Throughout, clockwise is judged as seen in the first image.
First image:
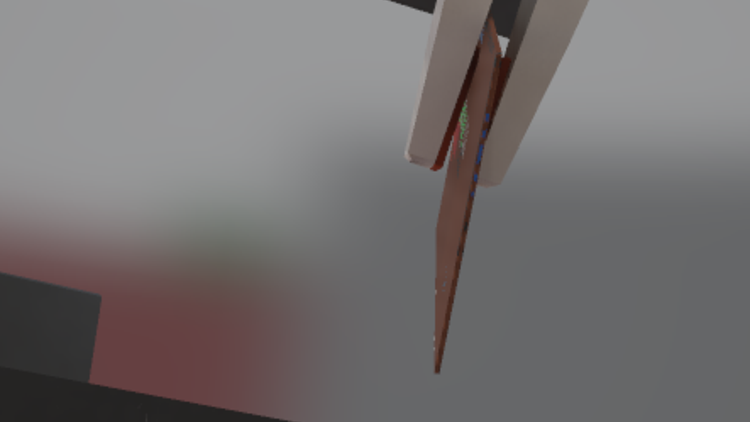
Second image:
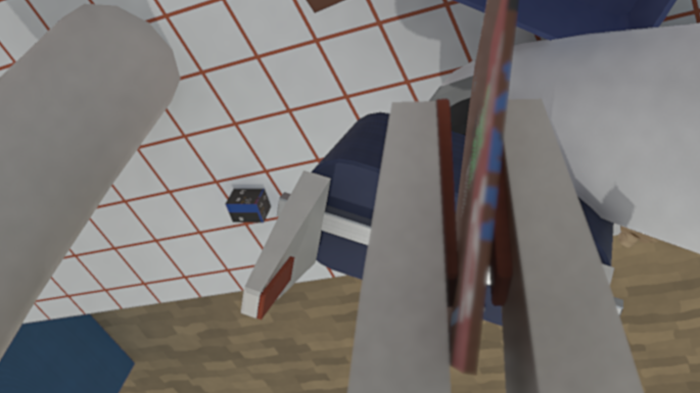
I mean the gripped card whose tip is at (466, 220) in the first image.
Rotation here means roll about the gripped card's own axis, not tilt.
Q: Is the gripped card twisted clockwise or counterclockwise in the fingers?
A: Counterclockwise
